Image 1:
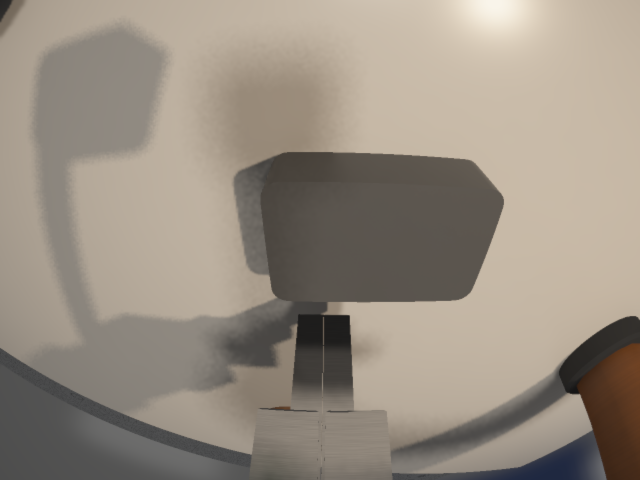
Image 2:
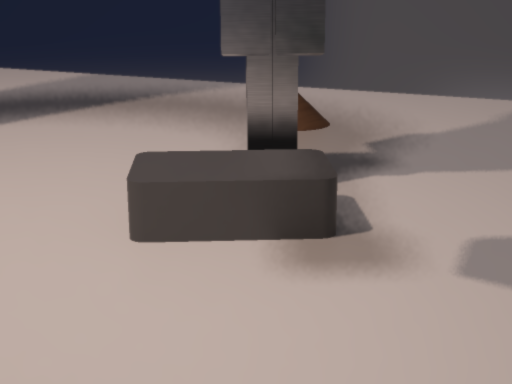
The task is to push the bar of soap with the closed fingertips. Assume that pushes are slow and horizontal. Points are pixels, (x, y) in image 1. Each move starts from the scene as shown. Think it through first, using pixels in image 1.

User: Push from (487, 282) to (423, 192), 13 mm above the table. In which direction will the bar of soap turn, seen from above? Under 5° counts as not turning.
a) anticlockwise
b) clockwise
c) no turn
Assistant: Center of mass: (379, 231)
Looking along the push, its line passes 21 mm right of the center of mass.
Pushing on the right turns it counterclockwise.
Answer: a

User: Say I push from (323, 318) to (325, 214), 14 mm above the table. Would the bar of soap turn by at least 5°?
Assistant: Center of mass: (379, 231)
Looking along the push, its line passes 19 mm left of the center of mass.
Pushing on the left turns it clockwise.
Answer: Yes.

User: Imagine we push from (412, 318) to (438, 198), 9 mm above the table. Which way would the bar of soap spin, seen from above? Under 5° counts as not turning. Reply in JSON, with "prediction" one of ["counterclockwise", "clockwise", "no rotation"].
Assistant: Center of mass: (379, 231)
Looking along the push, its line passes 21 mm right of the center of mass.
Pushing on the right turns it counterclockwise.
Answer: {"prediction": "counterclockwise"}

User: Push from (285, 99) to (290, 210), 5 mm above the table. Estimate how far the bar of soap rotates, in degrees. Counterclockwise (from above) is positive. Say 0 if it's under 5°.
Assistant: Center of mass: (379, 231)
Looking along the push, its line passes 32 mm right of the center of mass.
Pushing on the right turns it counterclockwise.
Answer: 25

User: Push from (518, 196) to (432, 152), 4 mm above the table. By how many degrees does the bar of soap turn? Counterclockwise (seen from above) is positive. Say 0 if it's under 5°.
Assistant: Center of mass: (379, 231)
Looking along the push, its line passes 32 mm right of the center of mass.
Pushing on the right turns it counterclockwise.
Answer: 28
